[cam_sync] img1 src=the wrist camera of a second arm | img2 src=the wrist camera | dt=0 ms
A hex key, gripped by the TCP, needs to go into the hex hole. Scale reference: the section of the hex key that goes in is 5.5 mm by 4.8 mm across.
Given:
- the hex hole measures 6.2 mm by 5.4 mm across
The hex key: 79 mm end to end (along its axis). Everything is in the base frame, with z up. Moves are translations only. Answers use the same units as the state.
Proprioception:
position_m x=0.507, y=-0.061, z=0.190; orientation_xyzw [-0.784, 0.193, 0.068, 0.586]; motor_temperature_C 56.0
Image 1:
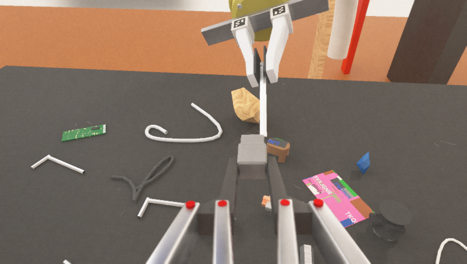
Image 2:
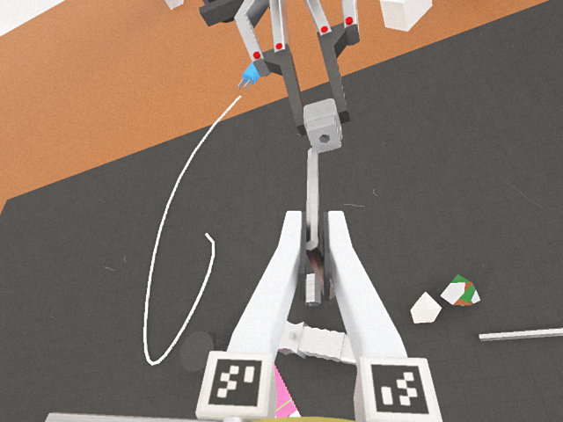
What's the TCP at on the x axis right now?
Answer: 0.507
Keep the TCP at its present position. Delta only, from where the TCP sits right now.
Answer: x=0.000, y=0.000, z=0.000
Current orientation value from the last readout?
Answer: [-0.784, 0.193, 0.068, 0.586]
